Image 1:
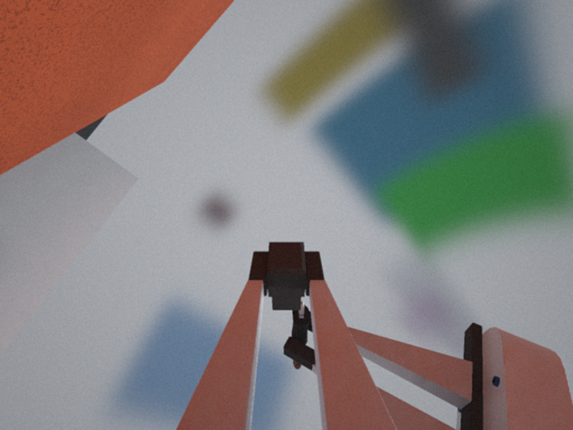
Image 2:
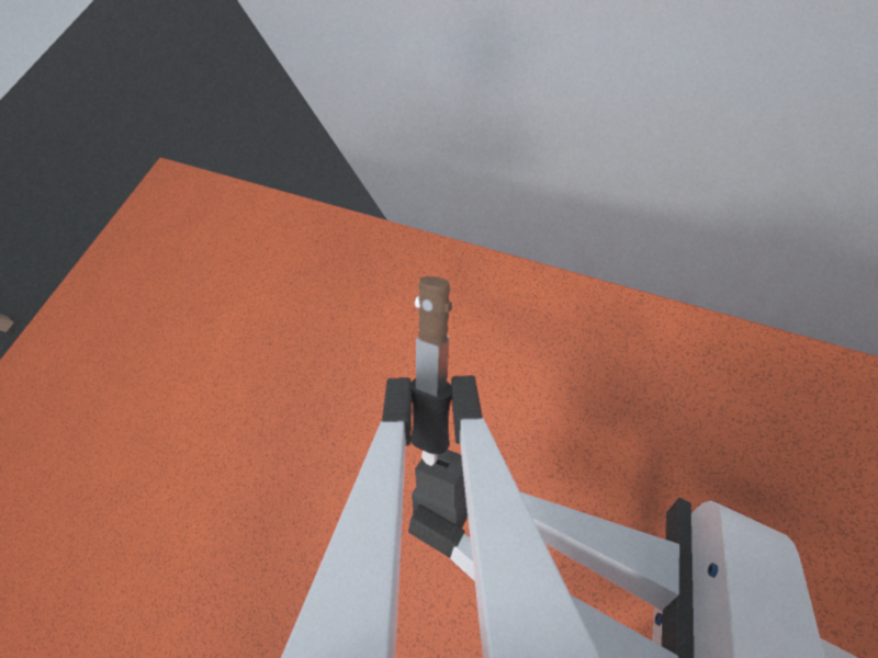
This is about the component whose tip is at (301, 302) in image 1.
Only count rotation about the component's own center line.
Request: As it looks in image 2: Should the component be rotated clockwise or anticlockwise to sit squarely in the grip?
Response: anticlockwise
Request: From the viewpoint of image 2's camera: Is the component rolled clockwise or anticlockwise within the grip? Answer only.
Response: clockwise
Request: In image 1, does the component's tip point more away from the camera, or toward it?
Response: toward
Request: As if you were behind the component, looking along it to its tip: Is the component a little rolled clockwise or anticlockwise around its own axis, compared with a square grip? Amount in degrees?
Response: 31° clockwise
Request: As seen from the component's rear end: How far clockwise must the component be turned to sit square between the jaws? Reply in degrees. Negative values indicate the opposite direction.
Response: -31
